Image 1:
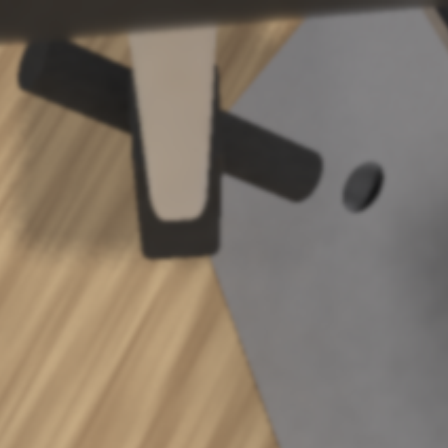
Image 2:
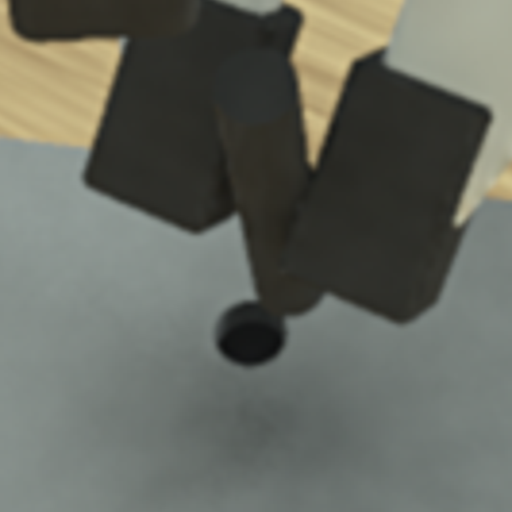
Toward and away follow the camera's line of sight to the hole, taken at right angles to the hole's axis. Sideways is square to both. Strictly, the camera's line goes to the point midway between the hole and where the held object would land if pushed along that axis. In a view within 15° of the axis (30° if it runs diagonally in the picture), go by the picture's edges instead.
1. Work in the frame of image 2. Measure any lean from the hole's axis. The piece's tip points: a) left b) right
b

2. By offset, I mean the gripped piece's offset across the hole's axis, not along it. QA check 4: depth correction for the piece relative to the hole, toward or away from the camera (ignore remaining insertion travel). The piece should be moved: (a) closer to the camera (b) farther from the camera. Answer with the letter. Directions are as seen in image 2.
b

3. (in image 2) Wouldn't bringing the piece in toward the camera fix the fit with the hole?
No

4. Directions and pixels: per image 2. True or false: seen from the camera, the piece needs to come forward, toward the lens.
False

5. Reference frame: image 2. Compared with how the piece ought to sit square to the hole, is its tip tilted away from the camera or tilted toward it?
Away from the camera

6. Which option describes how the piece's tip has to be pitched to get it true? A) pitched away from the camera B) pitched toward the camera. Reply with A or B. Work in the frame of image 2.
B

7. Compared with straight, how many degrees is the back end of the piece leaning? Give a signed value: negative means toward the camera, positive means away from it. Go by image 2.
-2.6°

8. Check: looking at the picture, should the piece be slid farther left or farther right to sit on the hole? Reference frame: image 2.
Farther left
